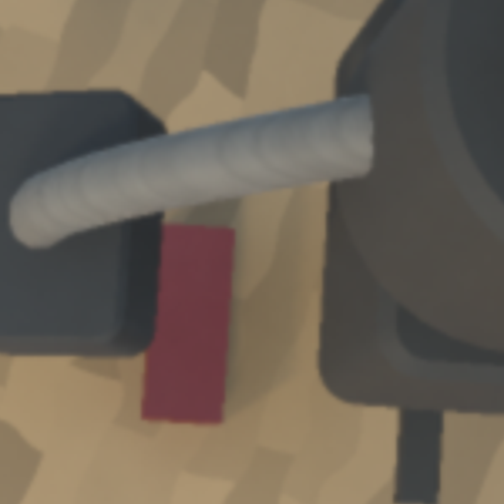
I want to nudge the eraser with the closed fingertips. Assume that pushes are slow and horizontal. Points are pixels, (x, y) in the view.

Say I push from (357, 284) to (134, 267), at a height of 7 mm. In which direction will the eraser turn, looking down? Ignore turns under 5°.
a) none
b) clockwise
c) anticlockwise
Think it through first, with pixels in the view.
In the view, it goes mostly left.
The center of mass is at (187, 325).
The push's line passes above the center of mass.
Pushing left, above the center of mass, turns it counterclockwise.
Answer: c
